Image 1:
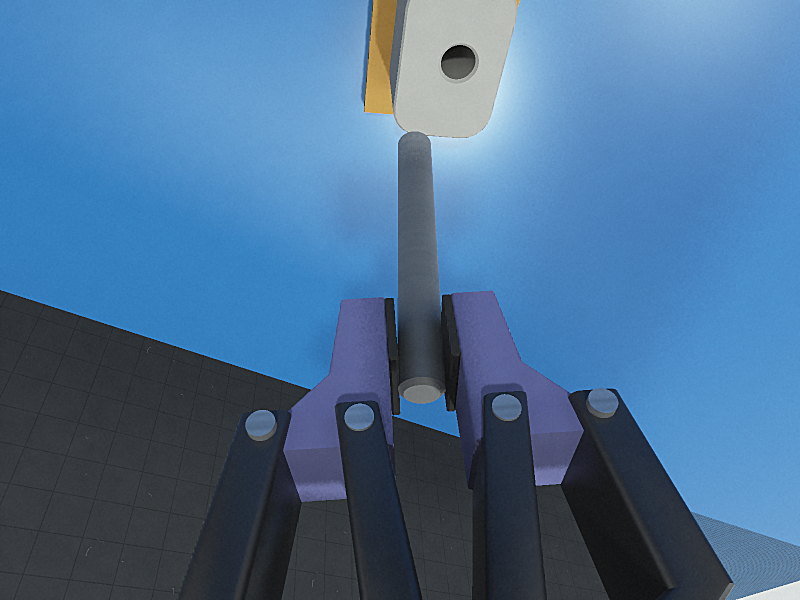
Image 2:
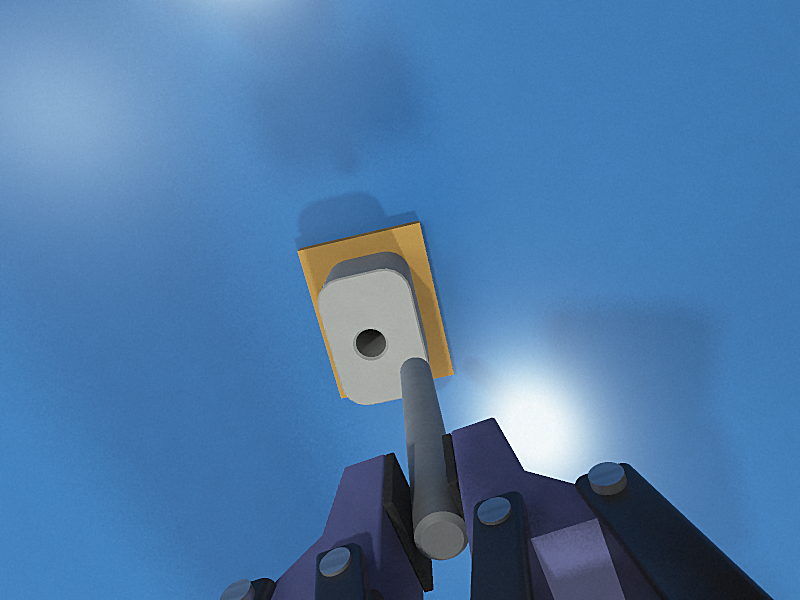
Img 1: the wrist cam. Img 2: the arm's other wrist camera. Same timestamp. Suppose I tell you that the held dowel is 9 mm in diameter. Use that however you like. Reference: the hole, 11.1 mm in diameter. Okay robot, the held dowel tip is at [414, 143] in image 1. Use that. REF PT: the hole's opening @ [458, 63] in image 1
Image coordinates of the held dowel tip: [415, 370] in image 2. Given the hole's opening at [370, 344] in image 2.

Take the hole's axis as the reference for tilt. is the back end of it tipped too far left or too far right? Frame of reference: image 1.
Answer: left

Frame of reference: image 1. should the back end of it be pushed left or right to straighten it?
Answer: right

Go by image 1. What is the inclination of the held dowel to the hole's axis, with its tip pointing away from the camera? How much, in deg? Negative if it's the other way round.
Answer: -3

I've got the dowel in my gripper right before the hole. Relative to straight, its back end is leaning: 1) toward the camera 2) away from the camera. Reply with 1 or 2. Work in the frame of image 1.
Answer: 2

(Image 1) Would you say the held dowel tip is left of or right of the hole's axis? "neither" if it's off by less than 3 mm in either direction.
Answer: Left
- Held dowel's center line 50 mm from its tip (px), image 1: [418, 282]
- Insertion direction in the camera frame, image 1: [-0.06, -0.73, 0.68]
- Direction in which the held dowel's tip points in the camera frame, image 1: [0.00, -0.78, 0.63]
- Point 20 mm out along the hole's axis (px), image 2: [367, 367]
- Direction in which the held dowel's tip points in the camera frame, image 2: [-0.03, -0.23, 0.97]
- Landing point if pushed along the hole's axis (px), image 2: [413, 322]
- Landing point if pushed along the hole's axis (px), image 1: [404, 73]
